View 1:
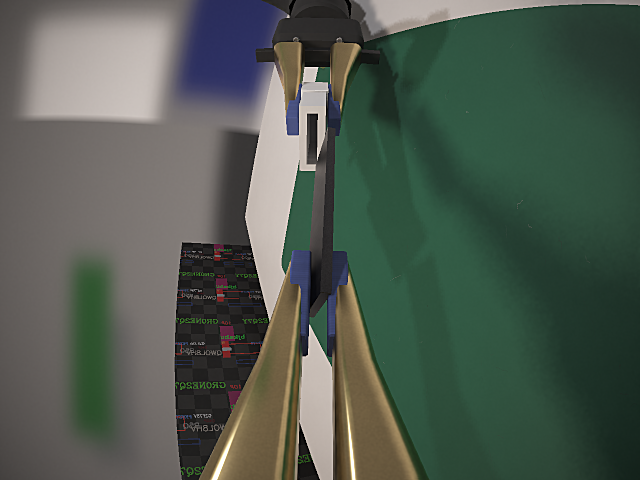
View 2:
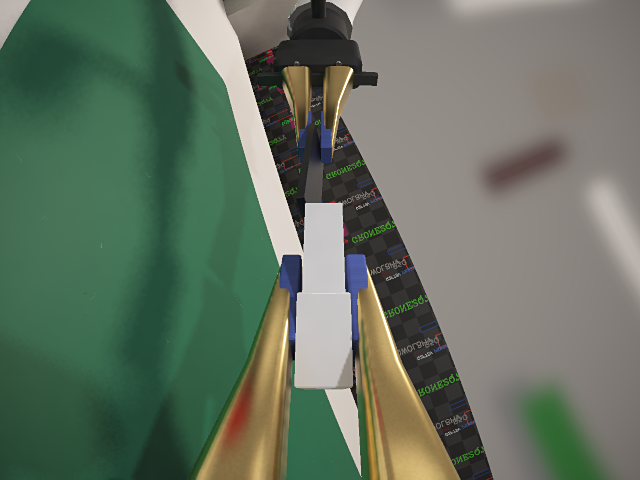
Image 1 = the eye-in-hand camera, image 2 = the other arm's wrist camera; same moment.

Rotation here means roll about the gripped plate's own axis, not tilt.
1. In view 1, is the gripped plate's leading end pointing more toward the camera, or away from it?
away
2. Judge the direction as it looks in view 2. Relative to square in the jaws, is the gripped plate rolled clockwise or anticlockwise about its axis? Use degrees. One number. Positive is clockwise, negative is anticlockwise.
-12
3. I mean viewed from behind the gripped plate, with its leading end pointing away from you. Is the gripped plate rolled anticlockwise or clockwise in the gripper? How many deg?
12° clockwise
